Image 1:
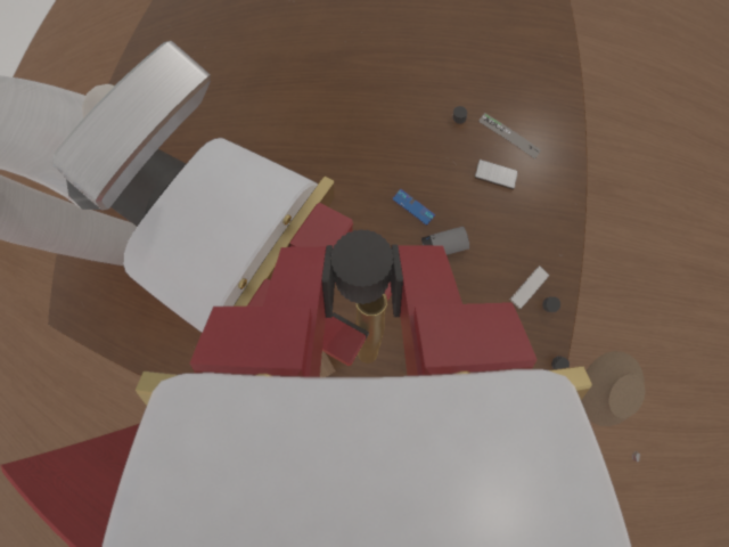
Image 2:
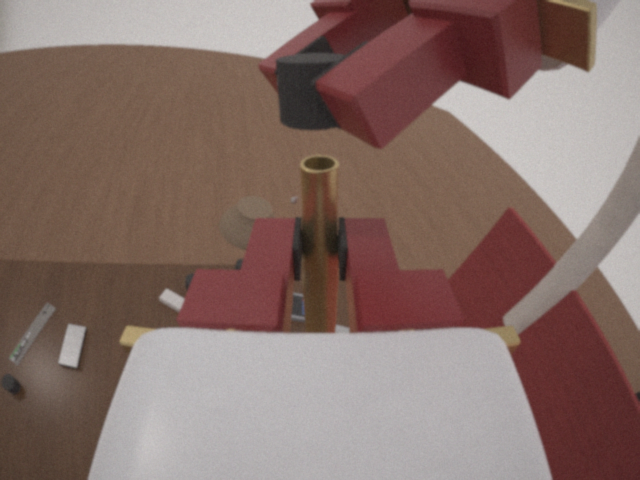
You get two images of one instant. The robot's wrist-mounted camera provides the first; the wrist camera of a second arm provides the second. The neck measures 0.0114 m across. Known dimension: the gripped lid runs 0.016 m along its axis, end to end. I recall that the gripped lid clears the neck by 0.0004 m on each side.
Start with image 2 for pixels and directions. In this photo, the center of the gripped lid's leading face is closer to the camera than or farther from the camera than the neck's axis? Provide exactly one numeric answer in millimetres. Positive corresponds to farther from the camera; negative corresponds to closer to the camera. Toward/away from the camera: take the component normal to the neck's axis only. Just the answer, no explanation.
-4.4
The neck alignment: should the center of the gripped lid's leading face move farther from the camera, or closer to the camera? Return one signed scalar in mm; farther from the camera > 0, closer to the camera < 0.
4.4
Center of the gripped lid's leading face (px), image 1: (362, 277)
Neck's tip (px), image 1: (371, 300)
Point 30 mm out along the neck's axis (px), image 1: (373, 270)
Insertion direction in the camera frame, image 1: [0.00, 0.36, 0.93]
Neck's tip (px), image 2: (319, 163)
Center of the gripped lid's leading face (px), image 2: (314, 118)
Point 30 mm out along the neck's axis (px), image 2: (318, 60)
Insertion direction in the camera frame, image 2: [0.01, 0.76, 0.66]
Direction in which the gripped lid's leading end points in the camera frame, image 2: [0.02, 0.75, 0.66]
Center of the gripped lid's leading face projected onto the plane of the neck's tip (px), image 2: (315, 170)
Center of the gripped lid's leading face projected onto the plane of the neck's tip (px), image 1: (362, 292)
